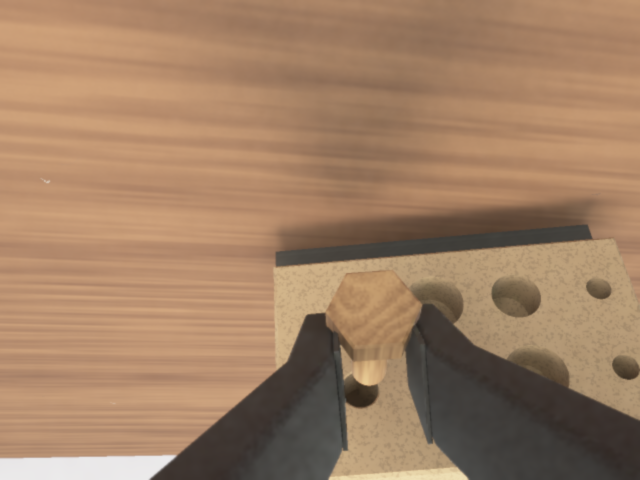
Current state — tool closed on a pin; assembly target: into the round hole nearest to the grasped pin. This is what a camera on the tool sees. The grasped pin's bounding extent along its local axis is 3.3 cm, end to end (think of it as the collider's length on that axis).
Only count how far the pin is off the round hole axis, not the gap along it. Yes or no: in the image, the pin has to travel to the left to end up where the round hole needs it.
Yes

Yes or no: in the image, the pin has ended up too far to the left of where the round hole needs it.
No

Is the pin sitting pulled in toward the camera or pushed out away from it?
Pushed out away from the camera, 1.6 mm.

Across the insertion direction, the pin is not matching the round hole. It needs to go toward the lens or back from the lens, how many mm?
Toward the lens, 1.6 mm.

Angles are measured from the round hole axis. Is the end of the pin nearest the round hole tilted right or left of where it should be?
left

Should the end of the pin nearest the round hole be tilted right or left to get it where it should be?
right
